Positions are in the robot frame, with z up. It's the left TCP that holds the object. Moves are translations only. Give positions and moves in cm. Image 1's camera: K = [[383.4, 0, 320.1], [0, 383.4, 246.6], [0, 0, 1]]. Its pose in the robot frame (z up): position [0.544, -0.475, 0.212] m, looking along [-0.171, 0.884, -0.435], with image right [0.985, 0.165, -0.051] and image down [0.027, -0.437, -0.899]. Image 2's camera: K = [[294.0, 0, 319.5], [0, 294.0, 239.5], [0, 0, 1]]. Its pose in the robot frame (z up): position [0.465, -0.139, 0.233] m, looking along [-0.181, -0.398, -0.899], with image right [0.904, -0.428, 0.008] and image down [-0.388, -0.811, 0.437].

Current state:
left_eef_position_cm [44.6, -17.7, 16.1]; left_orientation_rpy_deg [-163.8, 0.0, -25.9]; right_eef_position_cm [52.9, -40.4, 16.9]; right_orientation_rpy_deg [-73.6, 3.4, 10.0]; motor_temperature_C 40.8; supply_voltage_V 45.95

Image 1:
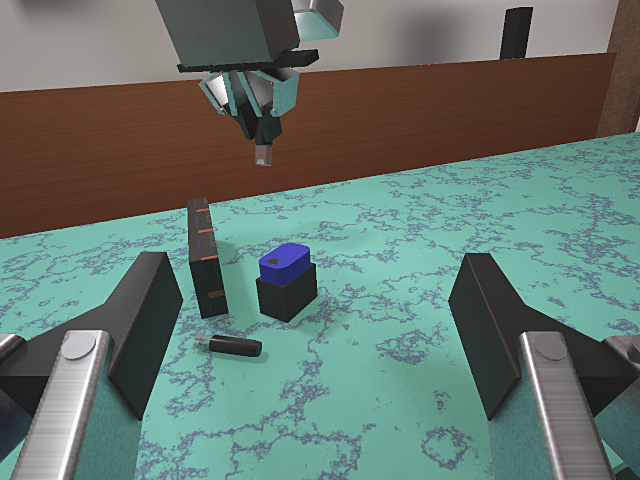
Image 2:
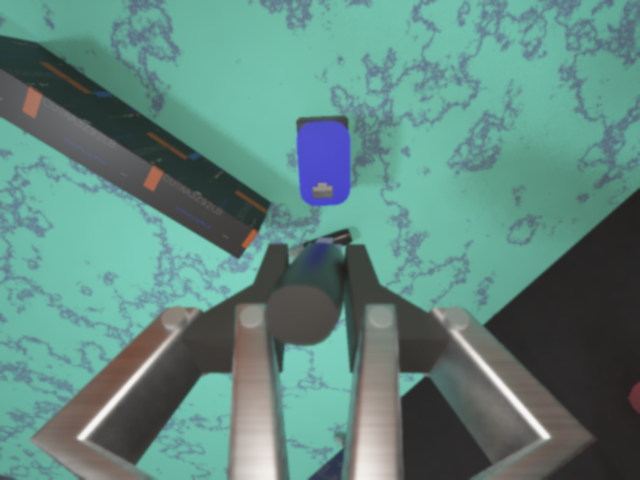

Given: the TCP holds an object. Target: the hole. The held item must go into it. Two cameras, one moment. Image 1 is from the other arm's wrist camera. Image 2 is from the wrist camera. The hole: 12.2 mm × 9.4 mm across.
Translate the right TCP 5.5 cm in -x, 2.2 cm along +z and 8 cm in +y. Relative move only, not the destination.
[-5.5, 8.0, 2.2]
